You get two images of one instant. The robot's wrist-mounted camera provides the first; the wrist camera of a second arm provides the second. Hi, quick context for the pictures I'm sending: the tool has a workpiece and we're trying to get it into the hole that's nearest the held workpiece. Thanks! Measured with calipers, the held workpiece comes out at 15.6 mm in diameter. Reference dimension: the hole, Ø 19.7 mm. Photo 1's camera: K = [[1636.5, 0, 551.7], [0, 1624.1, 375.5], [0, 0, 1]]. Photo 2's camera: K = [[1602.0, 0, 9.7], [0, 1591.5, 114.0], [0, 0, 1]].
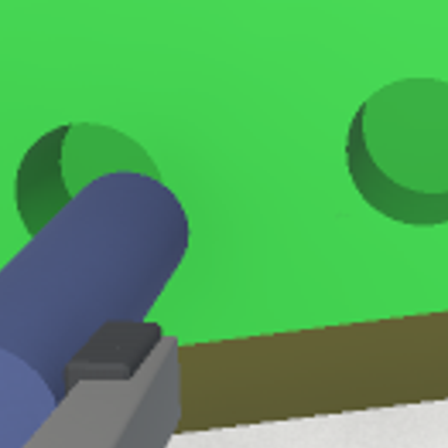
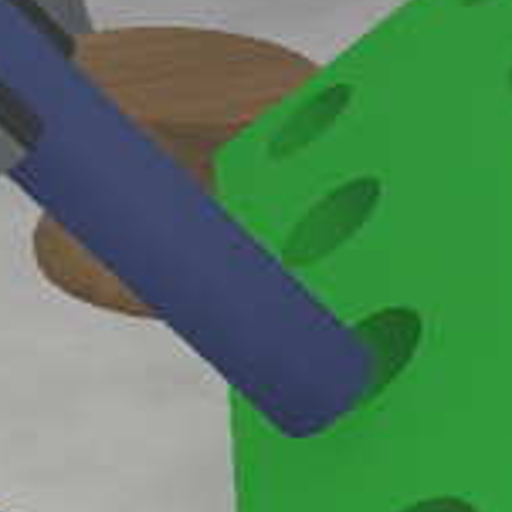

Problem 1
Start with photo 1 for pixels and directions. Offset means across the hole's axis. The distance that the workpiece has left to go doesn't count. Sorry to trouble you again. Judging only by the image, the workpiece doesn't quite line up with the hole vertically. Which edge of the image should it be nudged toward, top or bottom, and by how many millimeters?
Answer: Top, 4.0 mm
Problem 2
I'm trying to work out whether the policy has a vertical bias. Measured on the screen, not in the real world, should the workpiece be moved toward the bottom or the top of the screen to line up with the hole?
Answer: Top
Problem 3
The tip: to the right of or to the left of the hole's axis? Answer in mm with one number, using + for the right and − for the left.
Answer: +5.2
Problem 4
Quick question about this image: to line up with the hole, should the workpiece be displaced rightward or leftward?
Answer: It should be displaced leftward.
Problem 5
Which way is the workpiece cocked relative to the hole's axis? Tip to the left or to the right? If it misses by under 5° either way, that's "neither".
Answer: neither
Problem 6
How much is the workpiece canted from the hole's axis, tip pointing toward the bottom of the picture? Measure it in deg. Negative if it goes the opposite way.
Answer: -1
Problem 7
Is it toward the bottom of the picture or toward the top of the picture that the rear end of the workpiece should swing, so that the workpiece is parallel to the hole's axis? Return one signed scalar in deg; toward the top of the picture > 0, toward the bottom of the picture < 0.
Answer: +1
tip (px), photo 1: [129, 229]
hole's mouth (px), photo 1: [90, 196]
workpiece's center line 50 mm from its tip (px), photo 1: [32, 349]
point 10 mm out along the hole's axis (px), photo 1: [69, 213]
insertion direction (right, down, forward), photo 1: [-0.01, -0.31, 0.95]
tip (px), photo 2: [325, 390]
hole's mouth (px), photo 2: [360, 362]
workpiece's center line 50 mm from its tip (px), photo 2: [53, 132]
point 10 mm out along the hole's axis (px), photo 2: [311, 311]
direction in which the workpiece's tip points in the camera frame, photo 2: [0.71, 0.67, 0.22]
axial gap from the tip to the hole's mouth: 2.1 mm
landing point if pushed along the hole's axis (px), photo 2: [335, 400]
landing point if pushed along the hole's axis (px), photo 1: [132, 226]
